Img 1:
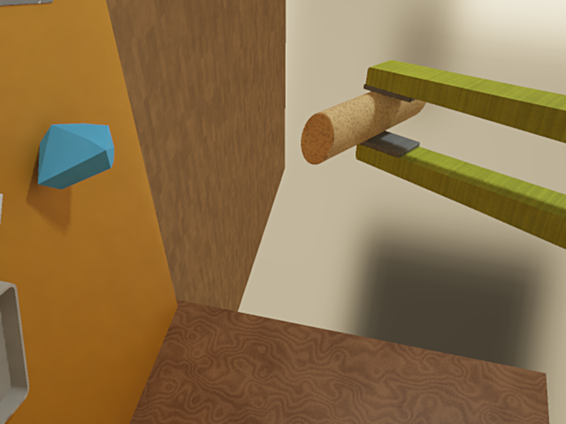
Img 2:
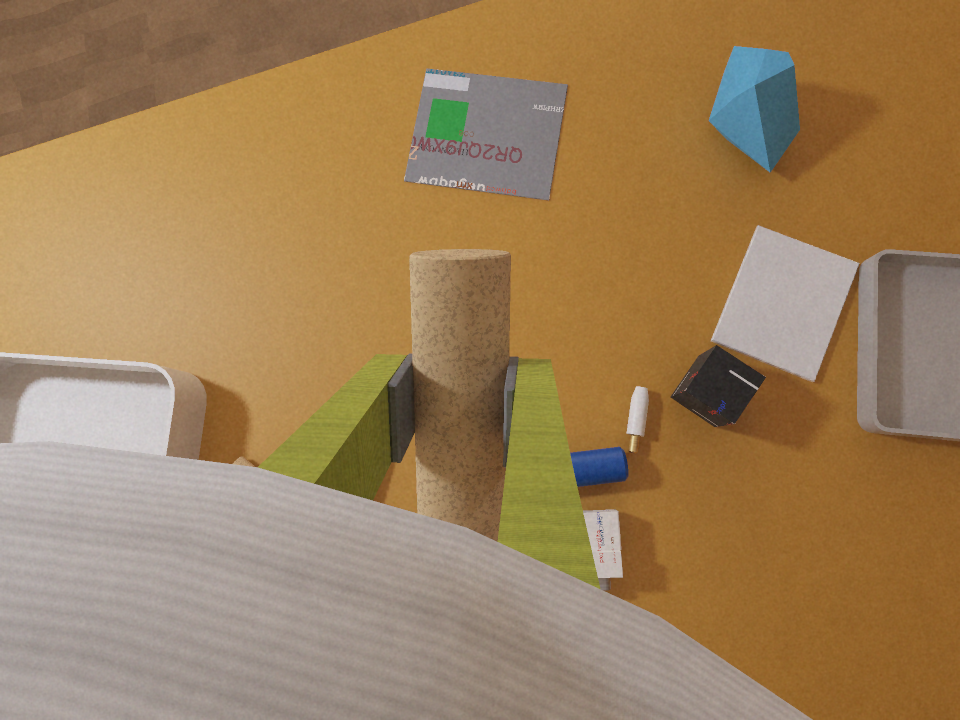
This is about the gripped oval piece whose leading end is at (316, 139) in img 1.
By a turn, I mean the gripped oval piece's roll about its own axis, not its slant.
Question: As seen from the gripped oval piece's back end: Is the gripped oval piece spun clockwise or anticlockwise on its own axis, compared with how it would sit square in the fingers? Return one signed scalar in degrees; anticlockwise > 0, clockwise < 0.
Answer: 14.3
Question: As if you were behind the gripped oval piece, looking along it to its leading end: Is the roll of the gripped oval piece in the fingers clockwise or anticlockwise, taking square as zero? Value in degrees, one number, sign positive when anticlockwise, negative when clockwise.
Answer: 14.3
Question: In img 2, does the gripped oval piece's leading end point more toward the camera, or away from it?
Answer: away
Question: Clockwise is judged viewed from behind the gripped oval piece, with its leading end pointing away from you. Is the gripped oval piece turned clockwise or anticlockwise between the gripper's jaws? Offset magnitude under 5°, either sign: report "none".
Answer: anticlockwise
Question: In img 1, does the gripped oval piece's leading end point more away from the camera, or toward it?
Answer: toward
